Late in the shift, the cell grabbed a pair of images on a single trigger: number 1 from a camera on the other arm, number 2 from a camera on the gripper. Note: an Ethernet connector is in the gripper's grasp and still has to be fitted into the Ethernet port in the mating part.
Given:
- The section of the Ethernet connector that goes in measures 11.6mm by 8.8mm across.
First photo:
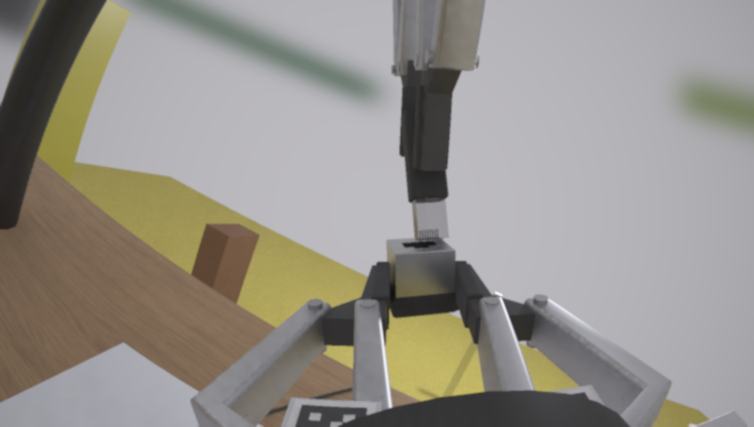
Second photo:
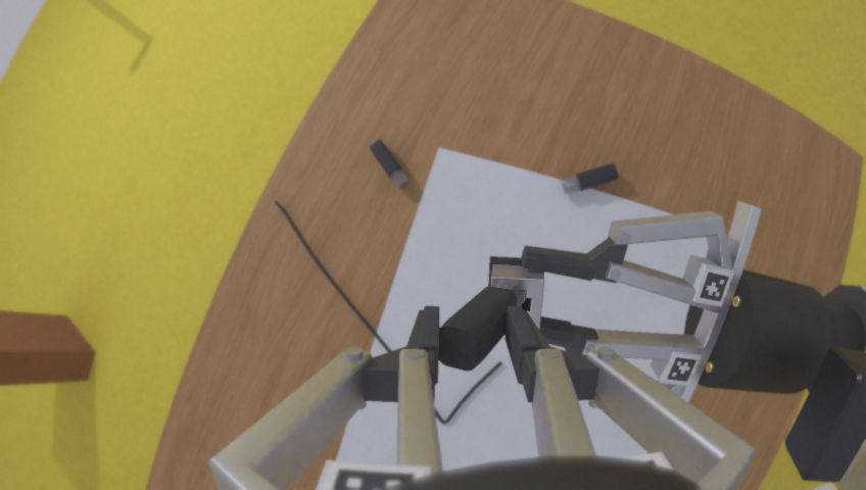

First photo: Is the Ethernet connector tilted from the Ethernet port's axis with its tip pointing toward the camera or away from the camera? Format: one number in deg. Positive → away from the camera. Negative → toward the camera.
-18
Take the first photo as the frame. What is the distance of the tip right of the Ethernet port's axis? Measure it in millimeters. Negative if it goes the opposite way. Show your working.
Tip at (431,239), Ethernet port at (419,244)
Gap along the axis ≈ 1.1 mm
Pushed straight in, it lands at (431,242)
Its miss has a component of 12.5 px right
Scale that way ≈ 2.68 px/mm
Offset = 12.5 / 2.68 = 4.7 mm
So: 4.7
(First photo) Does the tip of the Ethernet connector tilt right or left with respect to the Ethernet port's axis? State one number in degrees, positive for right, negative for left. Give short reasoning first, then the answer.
Tip at (431,239)
20 mm back along its center line: (427,187)
If it were straight, that would be at (431,186)
The difference has a component of 4.2 px left
At about 2.66 px/mm, that's 4.2 / 2.66 = 1.6 mm
Its back end leans asin(1.6 / 20) = 5° that way, so its tip points right
So: 5
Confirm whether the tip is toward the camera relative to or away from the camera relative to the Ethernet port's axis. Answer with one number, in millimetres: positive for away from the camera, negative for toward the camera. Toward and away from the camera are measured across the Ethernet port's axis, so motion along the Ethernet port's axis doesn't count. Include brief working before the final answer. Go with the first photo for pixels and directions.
The first photo: tip at (431,239), Ethernet port at (419,244)
The second photo: tip at (512,292), Ethernet port at (516,303)
Let g be the gap along the axis, d the offset away from the first photo's camera, and s the offset to the right in the first photo
s ≈ 4.7 mm
In the first photo it looks 1.9 mm out along the axis: 0.97 g + 0.26 d = 1.9
In the second photo it looks -1.4 mm across the axis (right is positive): -0.94 d + 0.34 s = -1.4
Solving: g = 1.1 mm, d = 3.2 mm
So: 3.2
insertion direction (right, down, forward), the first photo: [0.03, 0.98, 0.18]
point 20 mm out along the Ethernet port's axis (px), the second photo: (516,326)
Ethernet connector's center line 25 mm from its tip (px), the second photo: (488,316)
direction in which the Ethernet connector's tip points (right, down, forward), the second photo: [0.47, -0.24, 0.85]
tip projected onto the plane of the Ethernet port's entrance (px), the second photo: (512,291)
